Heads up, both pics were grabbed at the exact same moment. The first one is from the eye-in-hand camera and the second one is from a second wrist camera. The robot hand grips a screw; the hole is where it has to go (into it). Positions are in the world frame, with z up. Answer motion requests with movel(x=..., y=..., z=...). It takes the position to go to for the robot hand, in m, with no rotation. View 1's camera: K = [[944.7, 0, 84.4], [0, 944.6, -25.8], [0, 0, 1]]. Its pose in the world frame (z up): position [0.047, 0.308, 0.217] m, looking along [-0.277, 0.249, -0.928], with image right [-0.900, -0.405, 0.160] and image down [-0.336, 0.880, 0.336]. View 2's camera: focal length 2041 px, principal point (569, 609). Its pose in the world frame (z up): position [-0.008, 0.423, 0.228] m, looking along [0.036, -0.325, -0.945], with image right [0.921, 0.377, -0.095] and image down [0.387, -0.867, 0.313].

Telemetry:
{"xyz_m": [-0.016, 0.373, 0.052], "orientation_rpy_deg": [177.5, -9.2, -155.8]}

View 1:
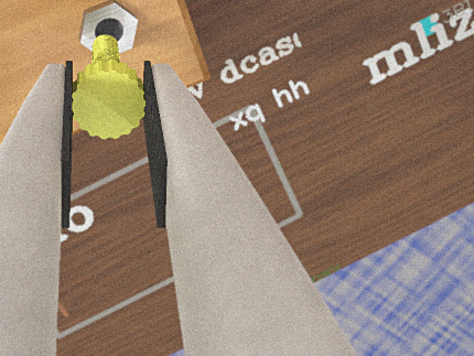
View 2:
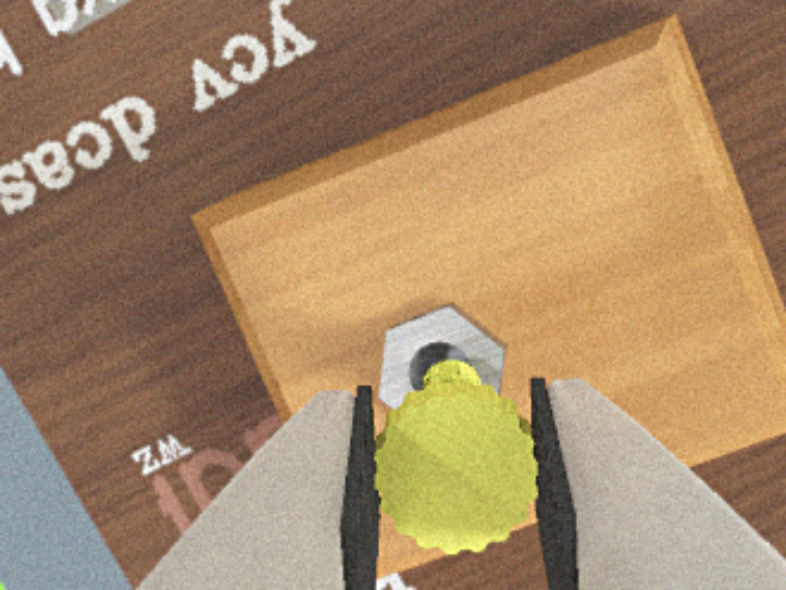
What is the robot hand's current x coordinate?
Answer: -0.016 m
